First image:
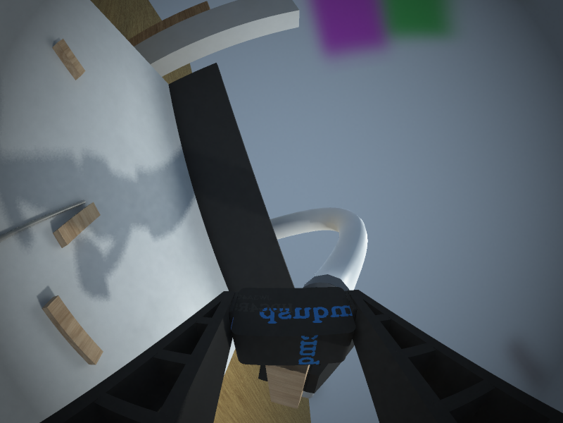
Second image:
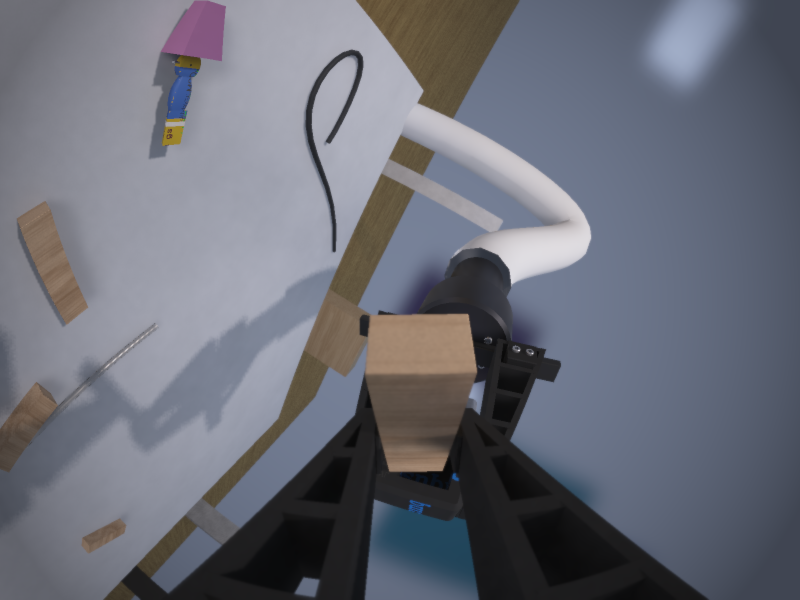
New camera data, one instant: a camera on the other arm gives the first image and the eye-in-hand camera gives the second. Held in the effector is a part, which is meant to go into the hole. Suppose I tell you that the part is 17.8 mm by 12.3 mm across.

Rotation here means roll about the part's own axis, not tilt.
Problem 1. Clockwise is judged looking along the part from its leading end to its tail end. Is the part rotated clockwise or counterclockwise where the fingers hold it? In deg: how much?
0°
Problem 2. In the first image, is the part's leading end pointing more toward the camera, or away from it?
Toward
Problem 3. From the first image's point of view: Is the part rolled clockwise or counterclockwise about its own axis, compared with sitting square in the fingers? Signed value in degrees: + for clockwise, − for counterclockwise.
0
